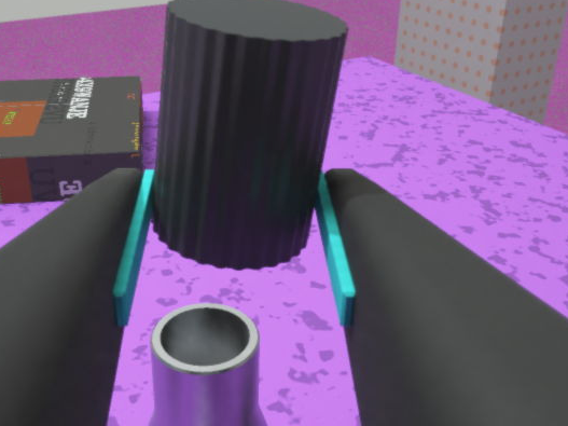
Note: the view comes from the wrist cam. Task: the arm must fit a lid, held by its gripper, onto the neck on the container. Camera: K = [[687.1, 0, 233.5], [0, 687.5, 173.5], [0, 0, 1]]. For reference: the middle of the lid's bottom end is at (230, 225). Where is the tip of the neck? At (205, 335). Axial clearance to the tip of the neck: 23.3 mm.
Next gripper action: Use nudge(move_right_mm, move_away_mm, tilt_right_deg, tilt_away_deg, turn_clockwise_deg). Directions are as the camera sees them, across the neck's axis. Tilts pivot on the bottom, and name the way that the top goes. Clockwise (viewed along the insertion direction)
nudge(-4.1, 4.4, -7, 0, 0)
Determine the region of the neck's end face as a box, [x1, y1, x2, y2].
[150, 301, 259, 373]
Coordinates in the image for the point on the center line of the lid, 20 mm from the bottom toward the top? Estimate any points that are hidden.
(247, 93)
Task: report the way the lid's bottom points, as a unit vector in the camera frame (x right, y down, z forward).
[-0.11, 0.89, 0.44]
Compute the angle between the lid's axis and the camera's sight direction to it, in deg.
59.7°
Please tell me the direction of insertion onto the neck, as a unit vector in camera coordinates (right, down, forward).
[0.00, 0.90, 0.44]
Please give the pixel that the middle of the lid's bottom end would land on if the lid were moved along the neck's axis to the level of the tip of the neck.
(230, 352)
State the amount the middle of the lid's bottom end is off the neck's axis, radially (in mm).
6.0 mm
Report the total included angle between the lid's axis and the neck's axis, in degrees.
6.6°
